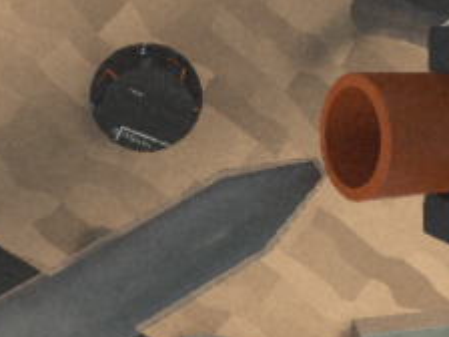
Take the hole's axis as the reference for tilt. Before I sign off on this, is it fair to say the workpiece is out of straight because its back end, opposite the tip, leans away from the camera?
Yes
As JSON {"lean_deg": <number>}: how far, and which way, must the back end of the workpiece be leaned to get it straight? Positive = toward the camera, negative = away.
{"lean_deg": 22.0}
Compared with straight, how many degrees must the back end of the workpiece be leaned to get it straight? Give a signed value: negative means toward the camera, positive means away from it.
-22.0°
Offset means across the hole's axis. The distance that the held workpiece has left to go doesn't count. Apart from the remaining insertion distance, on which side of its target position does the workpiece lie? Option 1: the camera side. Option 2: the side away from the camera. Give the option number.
2
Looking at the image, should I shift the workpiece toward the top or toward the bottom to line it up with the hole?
Shift it toward the top of the image.
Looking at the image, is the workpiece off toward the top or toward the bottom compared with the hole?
It's off toward the bottom of the image.
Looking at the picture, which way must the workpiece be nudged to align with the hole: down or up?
Up
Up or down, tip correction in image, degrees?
Down 26.5°
